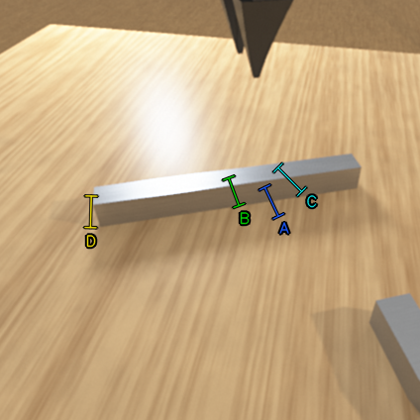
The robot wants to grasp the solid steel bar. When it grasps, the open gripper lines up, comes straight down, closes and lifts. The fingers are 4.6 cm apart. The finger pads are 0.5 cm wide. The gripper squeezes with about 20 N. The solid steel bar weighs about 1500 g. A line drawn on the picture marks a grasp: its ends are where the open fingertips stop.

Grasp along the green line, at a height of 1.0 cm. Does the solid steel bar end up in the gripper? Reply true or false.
true
